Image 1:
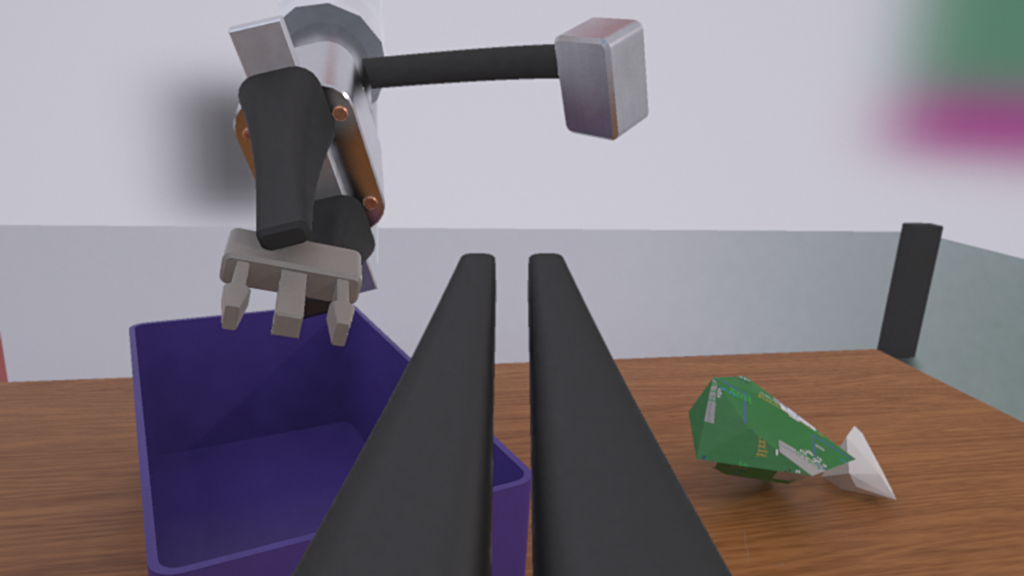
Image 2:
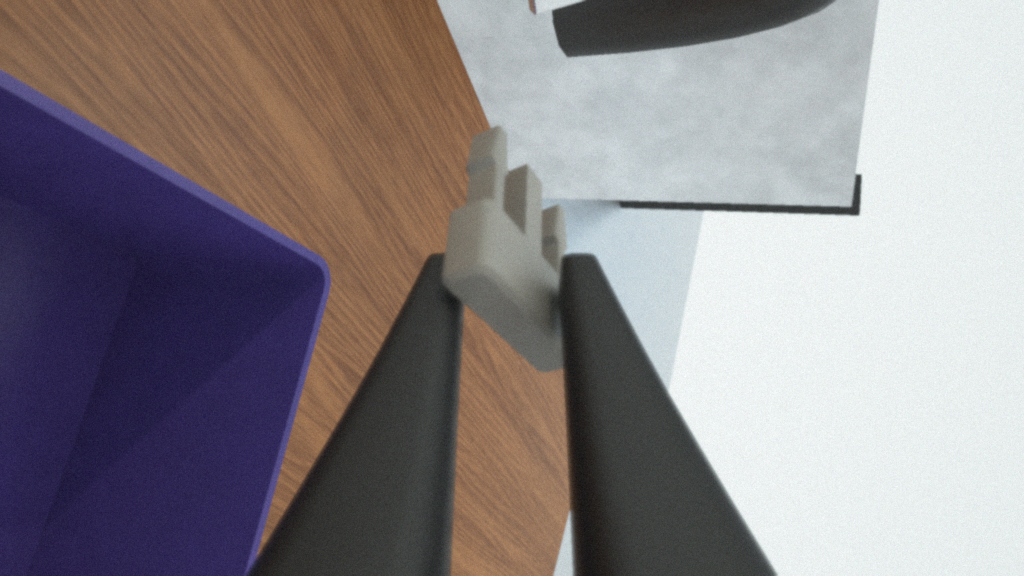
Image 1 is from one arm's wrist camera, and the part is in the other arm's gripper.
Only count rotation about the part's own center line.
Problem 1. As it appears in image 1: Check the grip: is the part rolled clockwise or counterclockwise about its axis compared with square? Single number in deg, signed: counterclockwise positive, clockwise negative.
-30
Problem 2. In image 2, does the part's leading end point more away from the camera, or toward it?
Away
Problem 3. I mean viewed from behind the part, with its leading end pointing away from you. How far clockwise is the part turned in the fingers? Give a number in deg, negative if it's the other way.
-30
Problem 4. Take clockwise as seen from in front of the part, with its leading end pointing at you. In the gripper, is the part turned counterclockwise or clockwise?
Clockwise
